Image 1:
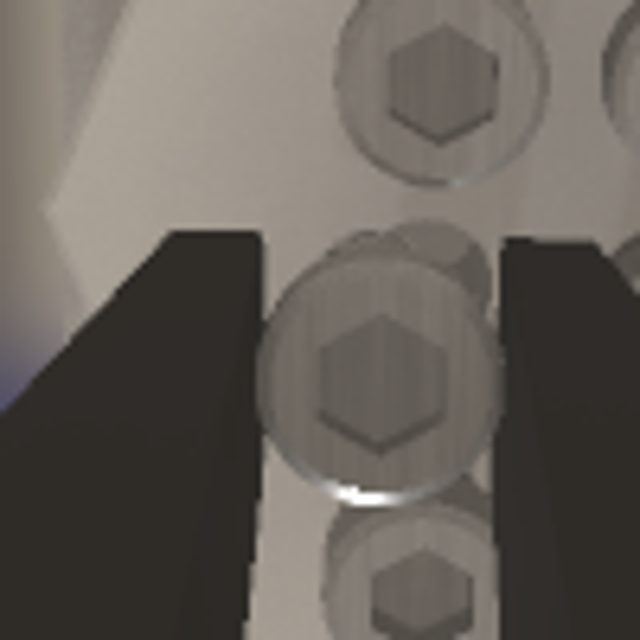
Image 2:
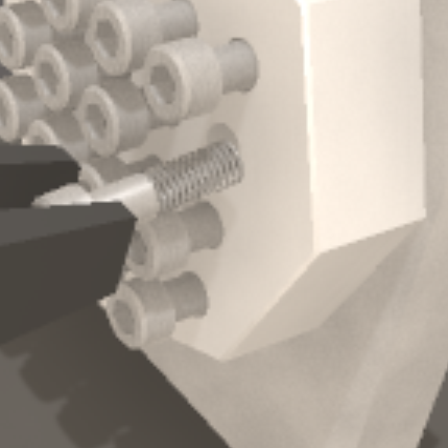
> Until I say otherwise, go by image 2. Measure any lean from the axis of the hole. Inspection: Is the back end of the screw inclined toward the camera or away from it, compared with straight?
The back end is inclined 5° away from the camera.
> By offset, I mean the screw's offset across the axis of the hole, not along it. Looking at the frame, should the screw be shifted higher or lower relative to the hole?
Higher
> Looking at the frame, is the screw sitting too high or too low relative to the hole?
Too low
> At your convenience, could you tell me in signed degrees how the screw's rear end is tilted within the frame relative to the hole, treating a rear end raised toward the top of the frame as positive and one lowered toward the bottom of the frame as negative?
-5°
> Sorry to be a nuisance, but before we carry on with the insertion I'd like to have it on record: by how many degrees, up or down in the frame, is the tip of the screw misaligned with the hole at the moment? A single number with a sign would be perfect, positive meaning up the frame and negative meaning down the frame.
+5°
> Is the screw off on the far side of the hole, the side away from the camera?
No
